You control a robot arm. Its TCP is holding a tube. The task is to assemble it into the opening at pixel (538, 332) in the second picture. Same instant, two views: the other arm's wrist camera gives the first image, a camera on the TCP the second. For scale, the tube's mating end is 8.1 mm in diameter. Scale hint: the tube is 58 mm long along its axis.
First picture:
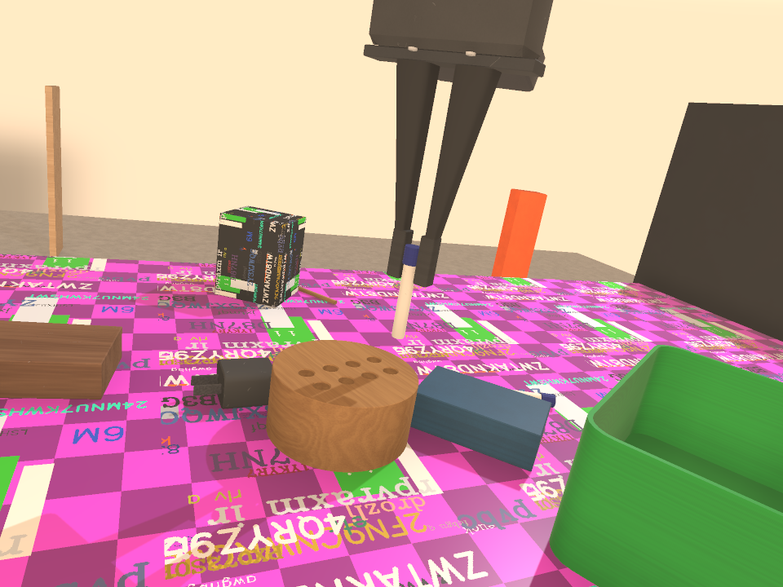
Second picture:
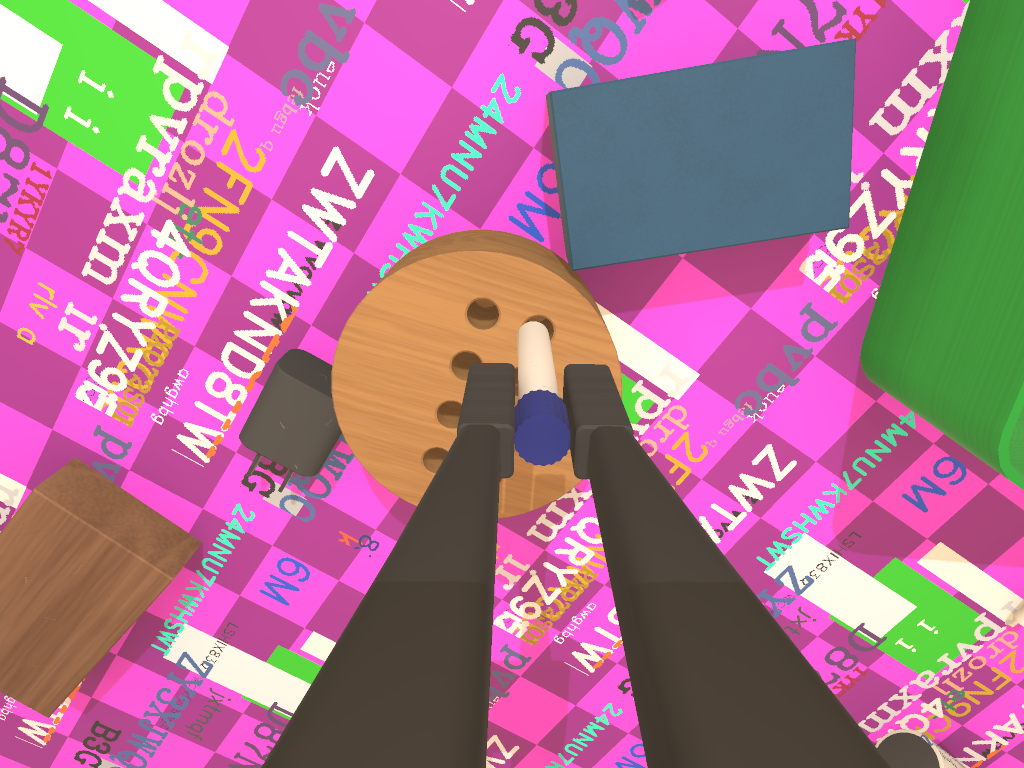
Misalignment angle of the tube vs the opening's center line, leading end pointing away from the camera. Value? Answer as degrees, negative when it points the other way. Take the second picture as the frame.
-1

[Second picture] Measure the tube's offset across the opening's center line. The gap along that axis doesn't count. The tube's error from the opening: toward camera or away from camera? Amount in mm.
Toward camera, 5.7 mm.

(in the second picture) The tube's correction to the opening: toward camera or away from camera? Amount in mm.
Away from camera, 5.7 mm.
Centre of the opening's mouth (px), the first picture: (390, 370)
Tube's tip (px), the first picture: (397, 336)
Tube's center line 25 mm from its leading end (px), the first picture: (404, 298)
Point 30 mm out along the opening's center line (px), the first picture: (398, 325)
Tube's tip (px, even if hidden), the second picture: (533, 335)
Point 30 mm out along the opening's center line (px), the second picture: (541, 368)
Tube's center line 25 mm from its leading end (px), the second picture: (536, 371)
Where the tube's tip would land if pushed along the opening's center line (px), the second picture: (531, 313)
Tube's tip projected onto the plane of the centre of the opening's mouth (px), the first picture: (392, 366)
